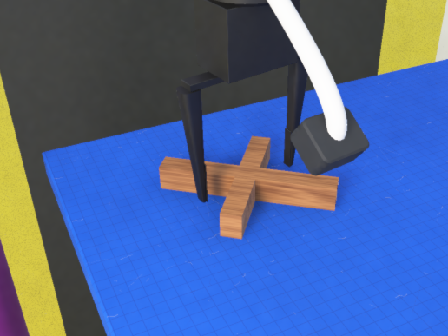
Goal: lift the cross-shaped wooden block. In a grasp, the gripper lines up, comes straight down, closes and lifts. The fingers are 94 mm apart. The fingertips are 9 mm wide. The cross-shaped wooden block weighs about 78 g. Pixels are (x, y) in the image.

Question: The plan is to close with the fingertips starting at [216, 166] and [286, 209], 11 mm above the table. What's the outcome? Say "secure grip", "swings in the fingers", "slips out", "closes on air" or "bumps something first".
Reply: secure grip
